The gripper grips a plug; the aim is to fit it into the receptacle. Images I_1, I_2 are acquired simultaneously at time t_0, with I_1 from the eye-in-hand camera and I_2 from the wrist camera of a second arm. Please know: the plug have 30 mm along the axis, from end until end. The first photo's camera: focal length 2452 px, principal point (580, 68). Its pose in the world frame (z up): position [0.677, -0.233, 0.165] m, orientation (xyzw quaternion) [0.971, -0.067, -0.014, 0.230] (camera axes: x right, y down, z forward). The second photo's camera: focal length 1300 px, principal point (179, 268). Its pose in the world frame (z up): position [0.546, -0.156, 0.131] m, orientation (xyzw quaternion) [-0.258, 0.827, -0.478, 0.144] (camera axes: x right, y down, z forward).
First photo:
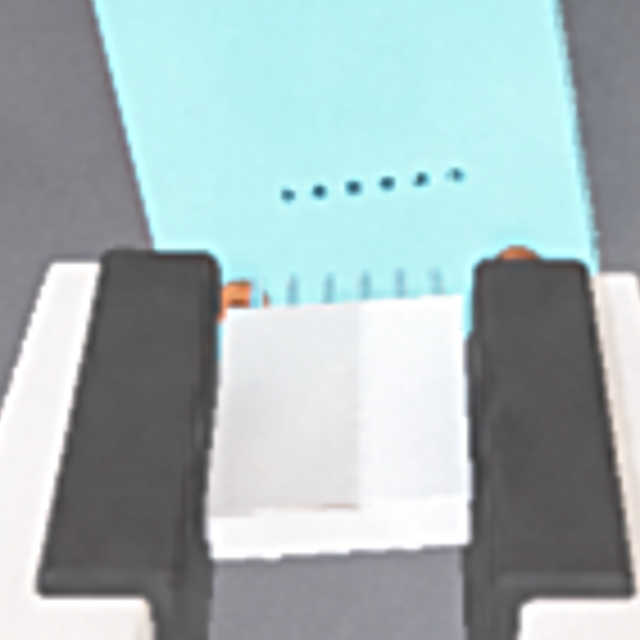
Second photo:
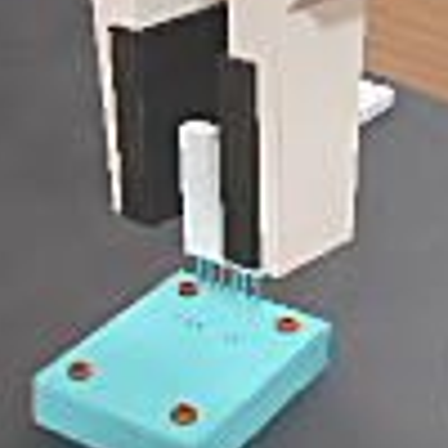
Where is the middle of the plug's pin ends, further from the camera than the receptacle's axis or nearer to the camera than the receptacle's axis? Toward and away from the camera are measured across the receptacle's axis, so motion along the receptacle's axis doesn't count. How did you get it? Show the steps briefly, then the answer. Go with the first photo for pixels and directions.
The first photo: tip at (346, 276), receptacle at (371, 186)
The second photo: tip at (228, 293), receptacle at (206, 328)
Let g be the gap along the axis, d the offset away from the first photo's camera, and s the offset to the right in the first photo
s ≈ -0.8 mm
In the first photo it looks 6.6 mm out along the axis: 0.5 g + 0.87 d = 6.6
In the second photo it looks 6.2 mm out along the axis: 0.84 g + 0.35 d + 0.42 s = 6.2
Solving: g = 6.1 mm, d = 4.1 mm
So: Further
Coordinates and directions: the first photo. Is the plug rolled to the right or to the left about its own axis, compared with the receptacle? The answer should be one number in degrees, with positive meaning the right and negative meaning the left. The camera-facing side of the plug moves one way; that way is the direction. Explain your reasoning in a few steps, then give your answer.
Across its tip, its midline runs from (253, 281) to (439, 270)
Matched to the receptacle, that would run from (255, 290) to (438, 261)
So it's rolled about 6° to the right
So: 6
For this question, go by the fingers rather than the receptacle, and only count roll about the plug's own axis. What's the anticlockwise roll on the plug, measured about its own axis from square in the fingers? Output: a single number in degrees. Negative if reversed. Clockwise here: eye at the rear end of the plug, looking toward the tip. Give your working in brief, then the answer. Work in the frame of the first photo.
Across its tip, its midline runs from (253, 281) to (439, 270)
Square in the fingers, that would run from (253, 274) to (439, 277)
So it's rolled about 5° anticlockwise
So: 5
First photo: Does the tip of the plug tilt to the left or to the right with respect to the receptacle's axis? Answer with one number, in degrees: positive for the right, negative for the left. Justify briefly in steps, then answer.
Tip at (346, 276)
30 mm back along its center line: (339, 527)
If it were straight, that would be at (306, 531)
The difference has a component of 32.3 px to the right
At about 16.3 px/mm, that's 32.3 / 16.3 = 2.0 mm
Its rear end leans asin(2.0 / 30) = 4° that way, so its tip points to the left
So: -4
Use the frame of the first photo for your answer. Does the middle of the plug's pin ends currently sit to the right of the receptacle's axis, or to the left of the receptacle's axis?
Left
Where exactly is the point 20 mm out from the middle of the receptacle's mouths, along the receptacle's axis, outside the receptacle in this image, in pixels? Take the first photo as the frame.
(349, 334)
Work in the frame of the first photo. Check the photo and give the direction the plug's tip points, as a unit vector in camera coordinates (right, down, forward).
[-0.07, -0.44, 0.89]
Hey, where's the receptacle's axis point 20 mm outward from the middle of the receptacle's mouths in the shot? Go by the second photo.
(209, 228)
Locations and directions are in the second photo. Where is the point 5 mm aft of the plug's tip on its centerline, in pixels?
(228, 268)
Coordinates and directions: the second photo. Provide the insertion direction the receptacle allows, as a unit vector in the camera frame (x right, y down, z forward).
[-0.01, 0.87, 0.50]
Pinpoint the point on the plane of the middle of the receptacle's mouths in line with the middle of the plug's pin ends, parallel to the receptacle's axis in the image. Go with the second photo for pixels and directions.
(227, 322)
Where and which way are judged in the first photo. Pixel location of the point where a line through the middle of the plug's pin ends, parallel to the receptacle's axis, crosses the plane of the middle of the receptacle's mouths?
(353, 233)
